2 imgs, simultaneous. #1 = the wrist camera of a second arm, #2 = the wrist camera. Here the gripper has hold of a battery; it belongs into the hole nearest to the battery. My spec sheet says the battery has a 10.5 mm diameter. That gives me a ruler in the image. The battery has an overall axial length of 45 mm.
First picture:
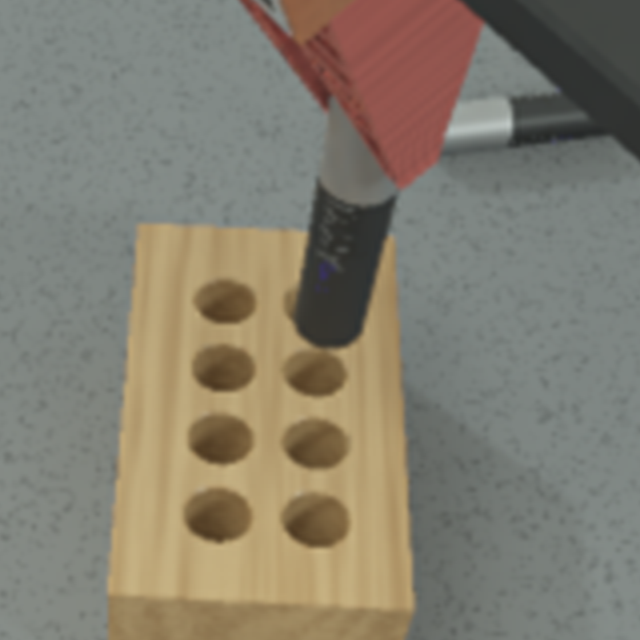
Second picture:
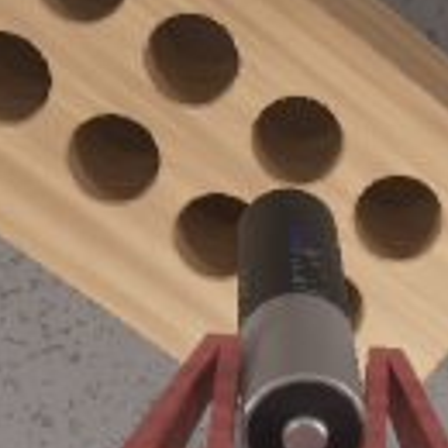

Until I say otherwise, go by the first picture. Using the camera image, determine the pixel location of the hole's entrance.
[316, 442]
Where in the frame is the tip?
[328, 322]
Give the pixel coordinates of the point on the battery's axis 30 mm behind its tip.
[363, 157]
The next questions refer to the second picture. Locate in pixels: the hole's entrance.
[297, 141]
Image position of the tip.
[287, 233]
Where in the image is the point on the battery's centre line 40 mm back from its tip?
[302, 410]
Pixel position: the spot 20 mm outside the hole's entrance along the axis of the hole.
[290, 194]
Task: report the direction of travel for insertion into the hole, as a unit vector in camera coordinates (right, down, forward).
[-0.07, -0.39, 0.92]
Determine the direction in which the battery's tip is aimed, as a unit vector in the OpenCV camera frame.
[-0.14, -0.43, 0.89]
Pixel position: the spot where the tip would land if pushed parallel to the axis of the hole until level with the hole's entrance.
[297, 157]
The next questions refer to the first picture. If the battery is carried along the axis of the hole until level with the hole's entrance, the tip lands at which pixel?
[306, 447]
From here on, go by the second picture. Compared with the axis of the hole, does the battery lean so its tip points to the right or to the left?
left
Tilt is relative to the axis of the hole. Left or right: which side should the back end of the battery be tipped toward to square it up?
Left
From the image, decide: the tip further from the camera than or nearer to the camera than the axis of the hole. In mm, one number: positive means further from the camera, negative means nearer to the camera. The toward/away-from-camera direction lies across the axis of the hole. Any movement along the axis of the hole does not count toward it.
2
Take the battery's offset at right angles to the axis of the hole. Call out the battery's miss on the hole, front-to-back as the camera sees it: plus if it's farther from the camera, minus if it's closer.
+2 mm
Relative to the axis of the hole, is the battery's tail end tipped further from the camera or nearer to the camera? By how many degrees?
further, 2 degrees
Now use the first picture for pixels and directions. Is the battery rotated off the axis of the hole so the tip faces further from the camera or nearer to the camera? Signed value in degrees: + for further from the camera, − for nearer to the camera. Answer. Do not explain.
5
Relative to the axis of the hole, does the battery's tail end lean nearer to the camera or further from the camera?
nearer
